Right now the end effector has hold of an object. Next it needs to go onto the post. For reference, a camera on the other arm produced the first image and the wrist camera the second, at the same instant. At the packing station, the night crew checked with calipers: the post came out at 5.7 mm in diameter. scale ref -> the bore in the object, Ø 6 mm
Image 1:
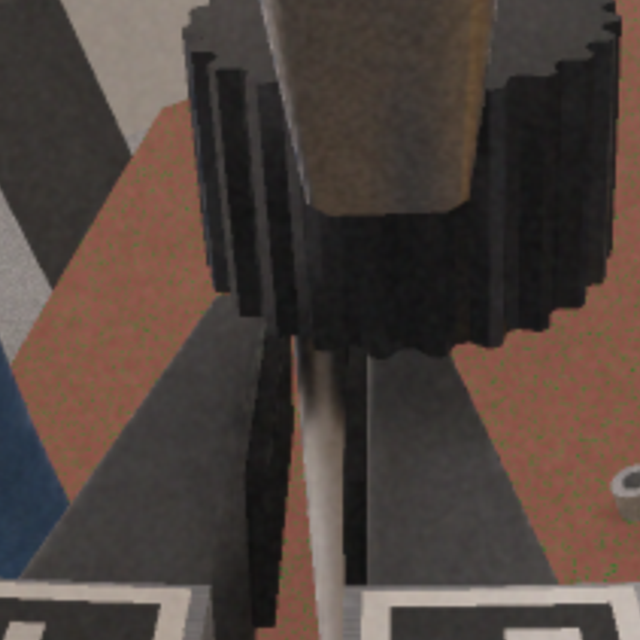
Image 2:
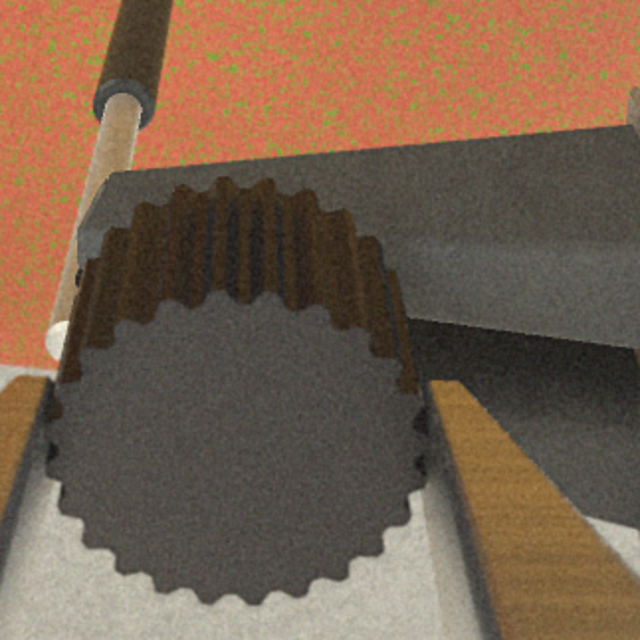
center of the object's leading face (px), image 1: (408,245)
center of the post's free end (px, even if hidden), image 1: (314,236)
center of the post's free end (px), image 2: (70,345)
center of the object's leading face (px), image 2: (239,323)
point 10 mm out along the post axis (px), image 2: (57,401)
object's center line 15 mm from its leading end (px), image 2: (237,416)
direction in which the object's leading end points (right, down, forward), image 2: [0.00, -0.37, 0.93]
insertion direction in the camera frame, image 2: [0.00, -0.37, 0.93]
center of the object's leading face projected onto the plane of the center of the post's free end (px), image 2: (240,276)
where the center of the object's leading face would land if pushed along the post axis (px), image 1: (411,337)

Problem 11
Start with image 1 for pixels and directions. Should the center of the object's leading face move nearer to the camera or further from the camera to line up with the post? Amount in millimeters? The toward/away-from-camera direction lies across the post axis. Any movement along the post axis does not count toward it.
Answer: 19.1 mm further

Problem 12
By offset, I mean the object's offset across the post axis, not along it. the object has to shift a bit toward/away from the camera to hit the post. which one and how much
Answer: away, 19.1 mm
